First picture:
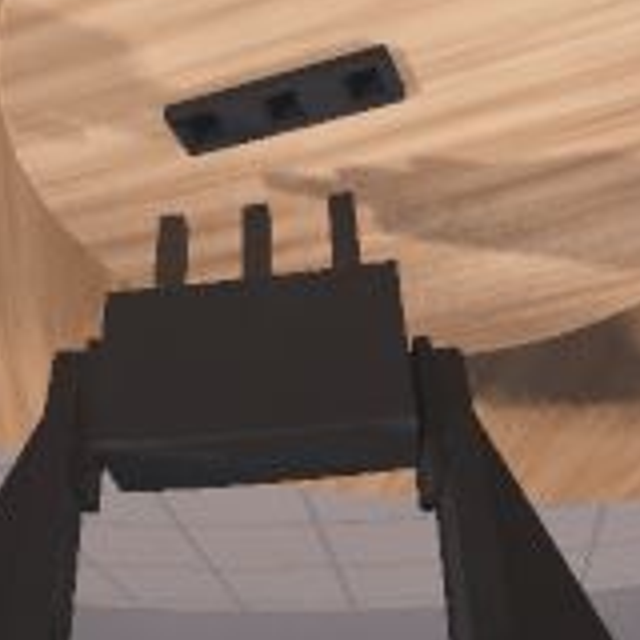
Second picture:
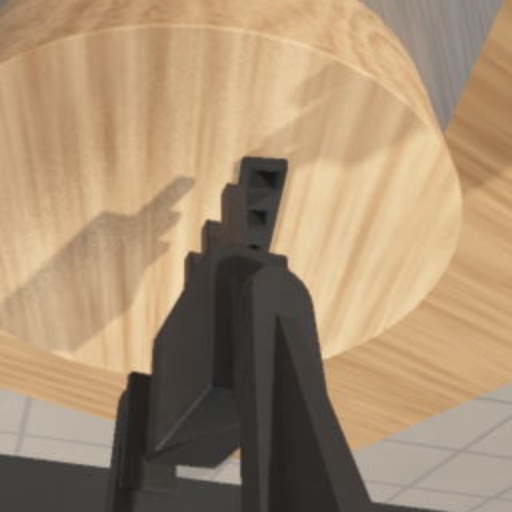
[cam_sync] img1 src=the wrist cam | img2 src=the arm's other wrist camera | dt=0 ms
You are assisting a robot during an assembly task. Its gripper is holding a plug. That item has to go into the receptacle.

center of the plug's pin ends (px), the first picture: (257, 212)
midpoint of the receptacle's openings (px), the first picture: (282, 110)
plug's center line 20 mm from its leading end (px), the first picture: (258, 328)
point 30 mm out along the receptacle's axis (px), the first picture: (271, 290)
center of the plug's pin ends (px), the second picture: (212, 225)
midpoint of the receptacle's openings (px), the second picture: (255, 220)
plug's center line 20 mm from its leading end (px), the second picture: (213, 319)
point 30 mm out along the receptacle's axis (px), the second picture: (262, 347)
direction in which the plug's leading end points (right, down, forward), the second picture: [0.01, -0.74, 0.67]
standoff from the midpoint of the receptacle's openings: 8.5 mm
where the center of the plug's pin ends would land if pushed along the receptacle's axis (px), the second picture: (212, 193)
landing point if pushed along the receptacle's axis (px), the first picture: (260, 167)

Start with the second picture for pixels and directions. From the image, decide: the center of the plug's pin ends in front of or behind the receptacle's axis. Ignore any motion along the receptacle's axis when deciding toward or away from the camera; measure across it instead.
in front

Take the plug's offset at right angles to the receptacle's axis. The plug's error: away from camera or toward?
Toward the camera.

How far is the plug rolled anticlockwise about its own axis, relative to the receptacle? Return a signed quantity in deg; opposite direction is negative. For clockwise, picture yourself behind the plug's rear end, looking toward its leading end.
-14

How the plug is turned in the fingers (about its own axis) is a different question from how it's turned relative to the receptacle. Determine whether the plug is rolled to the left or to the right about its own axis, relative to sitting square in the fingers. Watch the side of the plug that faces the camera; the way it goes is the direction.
left

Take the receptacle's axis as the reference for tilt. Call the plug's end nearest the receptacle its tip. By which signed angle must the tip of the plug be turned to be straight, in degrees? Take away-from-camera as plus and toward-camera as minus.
+5°

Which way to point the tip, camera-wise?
Away from the camera.

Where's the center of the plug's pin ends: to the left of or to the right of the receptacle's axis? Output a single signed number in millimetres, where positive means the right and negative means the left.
-8.8

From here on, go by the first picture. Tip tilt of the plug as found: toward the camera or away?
As found, the tip is tilted 3° away from the camera.
